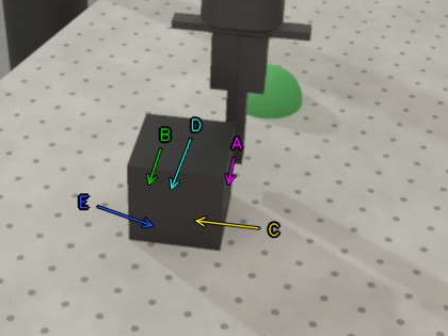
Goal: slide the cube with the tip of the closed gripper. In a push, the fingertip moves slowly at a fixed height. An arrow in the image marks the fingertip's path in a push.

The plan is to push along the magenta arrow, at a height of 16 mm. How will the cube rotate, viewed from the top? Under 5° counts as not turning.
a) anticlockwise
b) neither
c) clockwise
c
